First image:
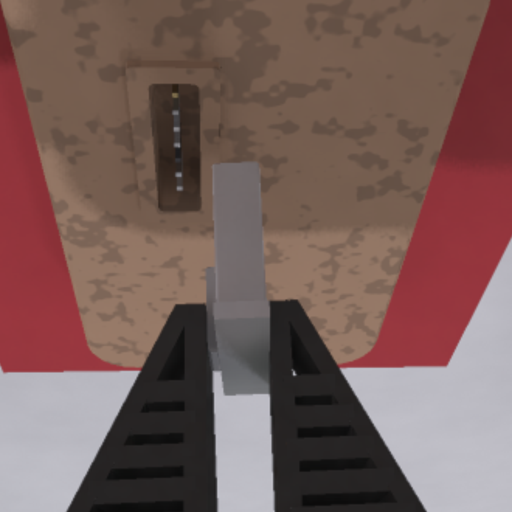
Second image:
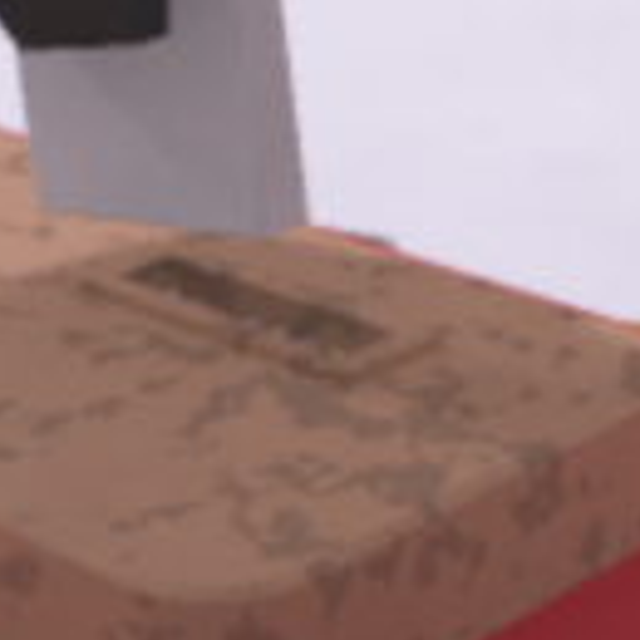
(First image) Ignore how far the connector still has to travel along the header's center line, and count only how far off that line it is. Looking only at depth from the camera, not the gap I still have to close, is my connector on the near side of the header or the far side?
It's on the far side.
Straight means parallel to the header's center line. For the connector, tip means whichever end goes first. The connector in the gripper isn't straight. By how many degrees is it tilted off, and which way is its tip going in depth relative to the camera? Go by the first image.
7.3°, tip toward the camera
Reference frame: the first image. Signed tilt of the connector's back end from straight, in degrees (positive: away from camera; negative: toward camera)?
+7.3°
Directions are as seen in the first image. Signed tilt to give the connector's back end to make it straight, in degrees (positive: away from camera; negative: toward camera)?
-7.3°
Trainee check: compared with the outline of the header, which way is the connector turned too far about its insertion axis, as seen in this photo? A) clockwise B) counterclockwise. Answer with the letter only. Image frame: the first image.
B
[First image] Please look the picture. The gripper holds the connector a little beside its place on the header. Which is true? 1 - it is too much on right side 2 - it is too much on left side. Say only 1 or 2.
1
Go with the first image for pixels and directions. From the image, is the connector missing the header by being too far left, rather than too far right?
No
